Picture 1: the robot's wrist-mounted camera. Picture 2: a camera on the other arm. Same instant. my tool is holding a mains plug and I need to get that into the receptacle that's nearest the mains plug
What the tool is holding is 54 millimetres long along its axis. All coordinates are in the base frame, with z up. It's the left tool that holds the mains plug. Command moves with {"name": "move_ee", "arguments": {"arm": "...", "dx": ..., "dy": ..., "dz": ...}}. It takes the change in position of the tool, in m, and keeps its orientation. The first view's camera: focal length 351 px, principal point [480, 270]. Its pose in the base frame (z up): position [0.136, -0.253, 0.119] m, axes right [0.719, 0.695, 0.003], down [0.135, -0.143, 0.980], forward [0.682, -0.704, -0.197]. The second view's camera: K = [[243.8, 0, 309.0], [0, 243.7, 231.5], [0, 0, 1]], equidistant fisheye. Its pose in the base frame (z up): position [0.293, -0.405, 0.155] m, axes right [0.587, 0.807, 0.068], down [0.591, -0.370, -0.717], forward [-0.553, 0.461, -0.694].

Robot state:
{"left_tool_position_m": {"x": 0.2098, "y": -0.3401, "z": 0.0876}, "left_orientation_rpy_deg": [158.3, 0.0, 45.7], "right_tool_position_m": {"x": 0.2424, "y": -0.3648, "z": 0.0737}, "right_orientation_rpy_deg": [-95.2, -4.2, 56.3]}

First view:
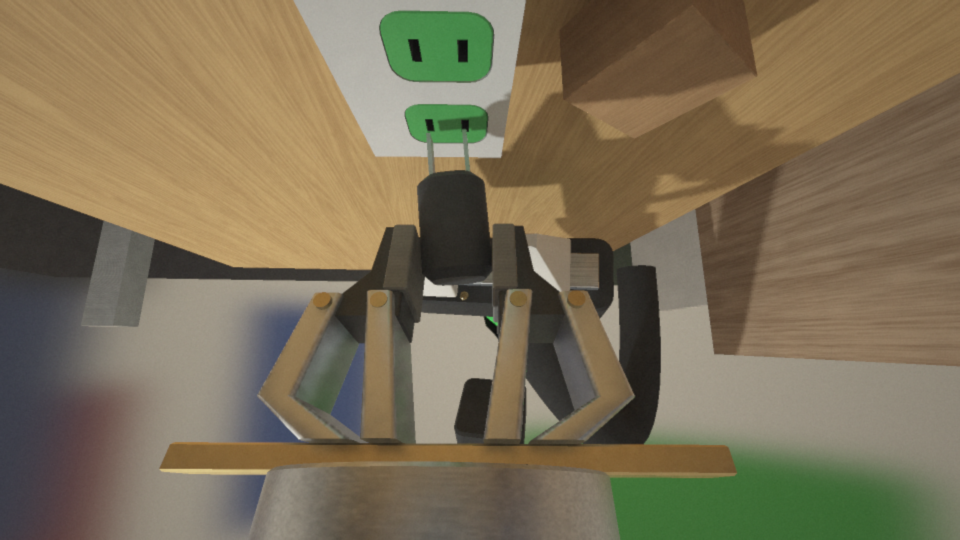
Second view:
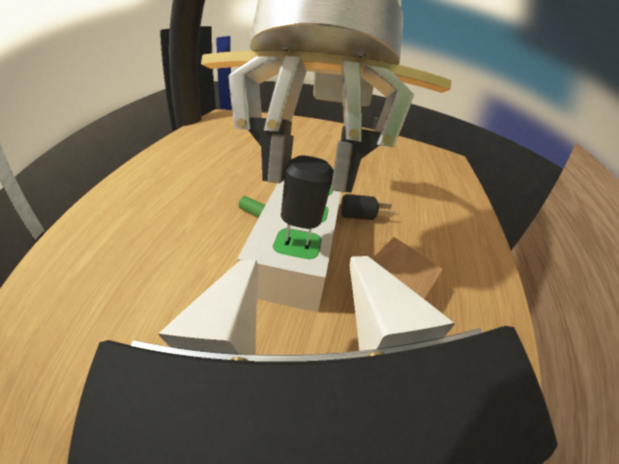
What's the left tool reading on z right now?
0.0876

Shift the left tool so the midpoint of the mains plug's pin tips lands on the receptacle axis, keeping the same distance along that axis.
{"name": "move_ee", "arguments": {"arm": "left", "dx": -0.0003, "dy": 0.0005, "dz": 0.0000}}

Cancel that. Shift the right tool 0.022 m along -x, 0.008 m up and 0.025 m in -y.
{"name": "move_ee", "arguments": {"arm": "right", "dx": -0.0220, "dy": -0.0250, "dz": 0.0080}}
